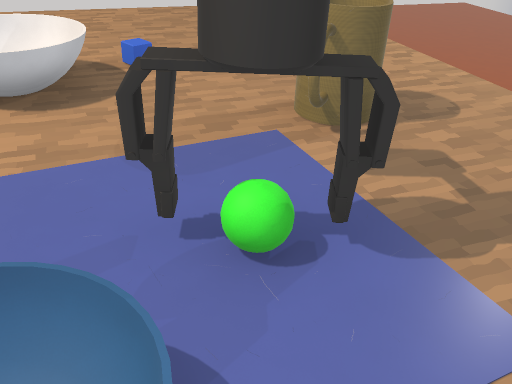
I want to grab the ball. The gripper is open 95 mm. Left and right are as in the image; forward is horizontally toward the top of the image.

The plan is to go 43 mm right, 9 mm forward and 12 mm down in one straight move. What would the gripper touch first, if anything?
The ball
